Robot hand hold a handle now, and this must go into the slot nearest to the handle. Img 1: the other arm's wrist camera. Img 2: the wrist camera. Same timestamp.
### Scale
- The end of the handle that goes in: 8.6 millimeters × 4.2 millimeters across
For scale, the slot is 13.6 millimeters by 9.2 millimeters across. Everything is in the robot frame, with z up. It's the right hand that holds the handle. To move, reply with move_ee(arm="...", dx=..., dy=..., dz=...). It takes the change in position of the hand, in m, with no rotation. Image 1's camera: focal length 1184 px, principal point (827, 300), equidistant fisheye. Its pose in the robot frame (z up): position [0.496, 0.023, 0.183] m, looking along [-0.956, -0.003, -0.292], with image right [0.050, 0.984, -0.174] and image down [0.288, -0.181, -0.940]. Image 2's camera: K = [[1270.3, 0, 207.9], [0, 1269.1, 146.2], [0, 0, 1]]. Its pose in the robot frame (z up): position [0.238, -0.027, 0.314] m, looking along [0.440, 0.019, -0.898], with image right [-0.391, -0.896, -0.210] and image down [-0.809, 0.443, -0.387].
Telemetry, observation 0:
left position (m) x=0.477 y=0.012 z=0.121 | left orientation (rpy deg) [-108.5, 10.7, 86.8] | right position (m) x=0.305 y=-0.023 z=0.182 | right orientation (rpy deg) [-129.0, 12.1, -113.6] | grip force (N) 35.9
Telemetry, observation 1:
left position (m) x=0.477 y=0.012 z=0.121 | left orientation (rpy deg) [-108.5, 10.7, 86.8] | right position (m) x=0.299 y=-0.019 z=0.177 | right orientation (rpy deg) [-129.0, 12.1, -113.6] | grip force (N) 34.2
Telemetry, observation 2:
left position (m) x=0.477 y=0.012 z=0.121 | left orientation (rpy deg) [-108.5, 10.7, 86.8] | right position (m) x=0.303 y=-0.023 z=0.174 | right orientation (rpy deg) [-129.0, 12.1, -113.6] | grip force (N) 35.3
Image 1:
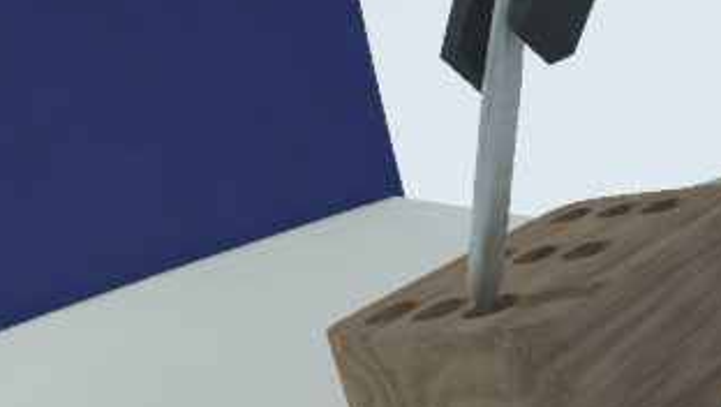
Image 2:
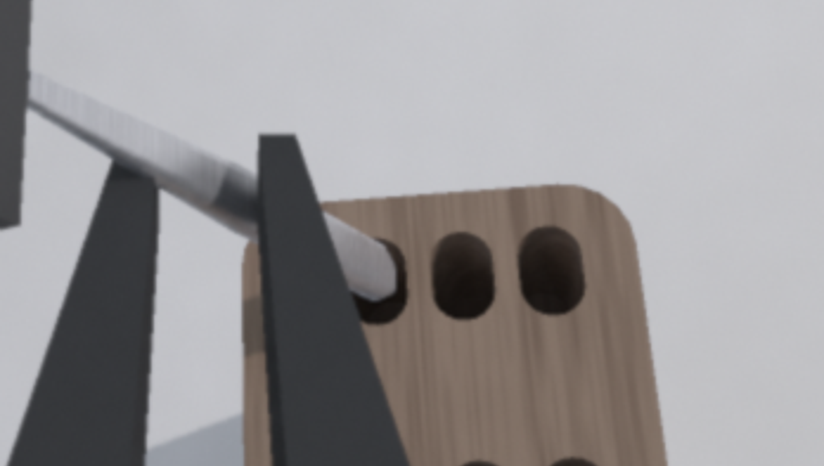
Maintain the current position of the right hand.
move_ee(arm="right", dx=0.000, dy=0.000, dz=0.000)
